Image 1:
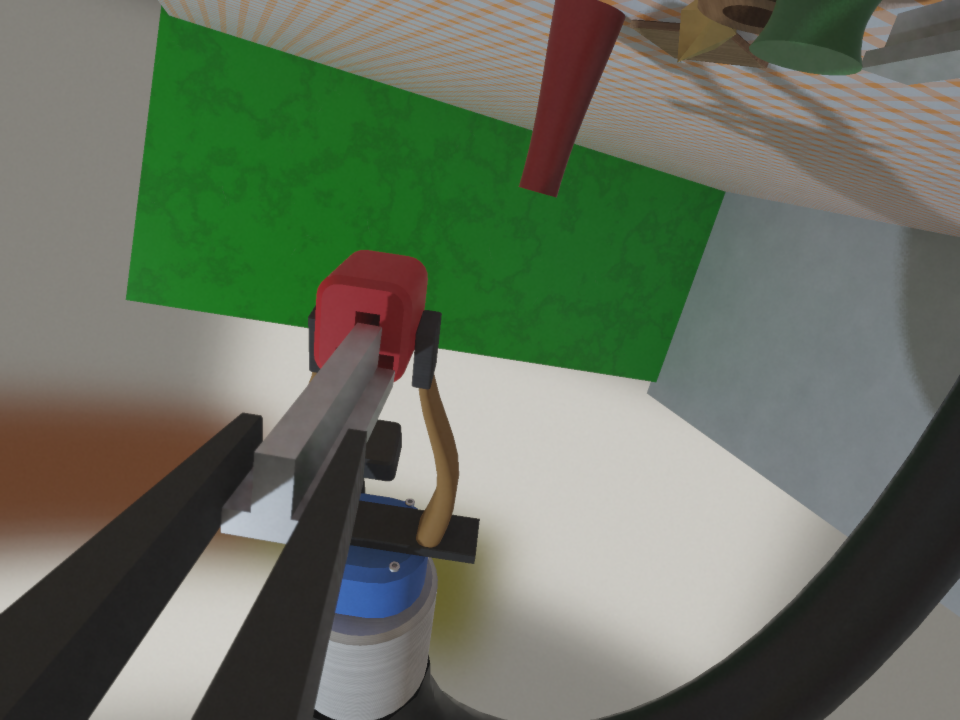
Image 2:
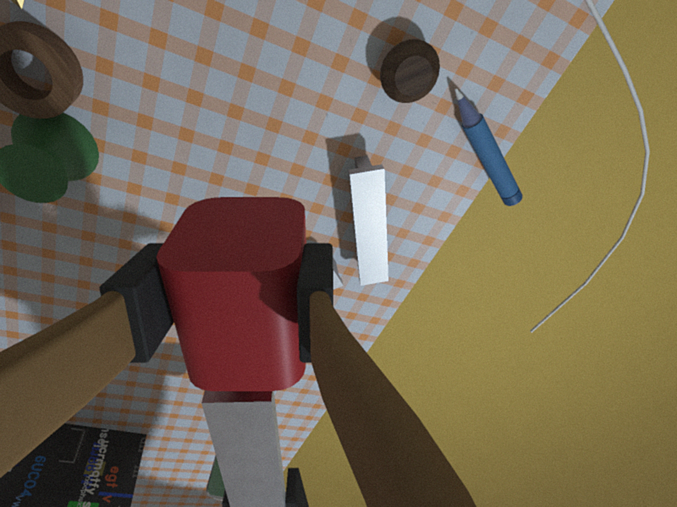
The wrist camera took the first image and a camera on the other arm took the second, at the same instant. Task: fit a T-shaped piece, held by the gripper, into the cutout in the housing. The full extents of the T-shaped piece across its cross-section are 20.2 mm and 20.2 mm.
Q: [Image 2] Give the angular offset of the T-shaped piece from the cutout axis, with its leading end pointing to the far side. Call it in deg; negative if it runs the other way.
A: -2
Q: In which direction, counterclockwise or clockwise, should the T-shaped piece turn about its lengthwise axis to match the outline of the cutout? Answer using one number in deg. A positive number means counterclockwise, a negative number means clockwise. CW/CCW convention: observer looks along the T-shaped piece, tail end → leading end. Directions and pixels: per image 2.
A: 2
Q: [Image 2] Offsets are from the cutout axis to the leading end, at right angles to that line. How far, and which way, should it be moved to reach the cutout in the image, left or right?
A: 2.4 mm right
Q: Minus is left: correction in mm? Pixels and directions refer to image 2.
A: 2.4 mm
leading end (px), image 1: (366, 353)
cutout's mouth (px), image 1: (365, 341)
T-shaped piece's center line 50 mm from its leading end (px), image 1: (325, 417)
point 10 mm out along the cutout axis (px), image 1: (359, 351)
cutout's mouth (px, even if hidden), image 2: (246, 352)
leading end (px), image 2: (241, 374)
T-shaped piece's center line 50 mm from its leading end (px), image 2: (256, 461)
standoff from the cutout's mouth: 8.4 mm
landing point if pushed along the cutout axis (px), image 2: (238, 355)
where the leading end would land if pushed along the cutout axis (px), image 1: (371, 344)
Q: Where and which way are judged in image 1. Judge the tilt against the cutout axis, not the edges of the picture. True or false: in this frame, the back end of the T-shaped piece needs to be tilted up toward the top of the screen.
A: False
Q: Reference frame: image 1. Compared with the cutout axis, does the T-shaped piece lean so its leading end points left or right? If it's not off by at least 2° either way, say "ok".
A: ok
